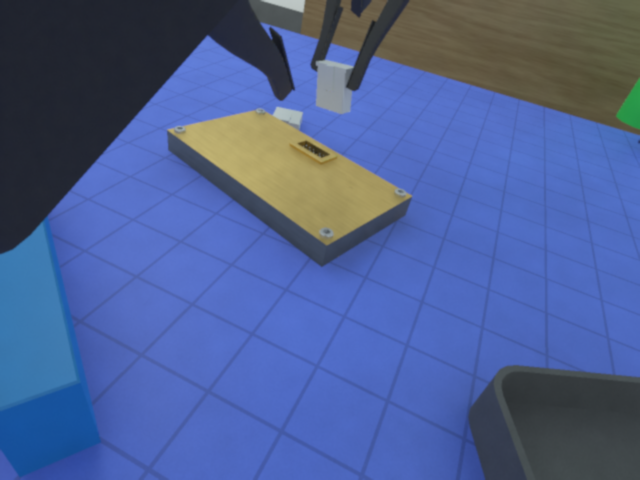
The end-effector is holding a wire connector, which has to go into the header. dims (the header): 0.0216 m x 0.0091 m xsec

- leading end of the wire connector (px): (332, 108)
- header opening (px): (313, 148)
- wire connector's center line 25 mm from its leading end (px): (336, 64)
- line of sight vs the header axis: 64°
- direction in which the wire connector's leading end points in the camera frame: [-0.05, 0.83, 0.56]
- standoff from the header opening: 24.8 mm
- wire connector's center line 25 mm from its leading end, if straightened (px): (341, 66)
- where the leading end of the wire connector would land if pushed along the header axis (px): (325, 146)
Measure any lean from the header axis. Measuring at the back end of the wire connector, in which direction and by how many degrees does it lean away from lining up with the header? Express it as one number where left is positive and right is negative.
+7°
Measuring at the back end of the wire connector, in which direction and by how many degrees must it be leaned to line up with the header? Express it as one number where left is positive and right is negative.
-7°
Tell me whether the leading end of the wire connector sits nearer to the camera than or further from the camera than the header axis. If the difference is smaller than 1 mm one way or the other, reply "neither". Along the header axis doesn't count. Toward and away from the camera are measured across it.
further
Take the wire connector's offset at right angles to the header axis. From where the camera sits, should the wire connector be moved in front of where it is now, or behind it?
in front
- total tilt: 8°
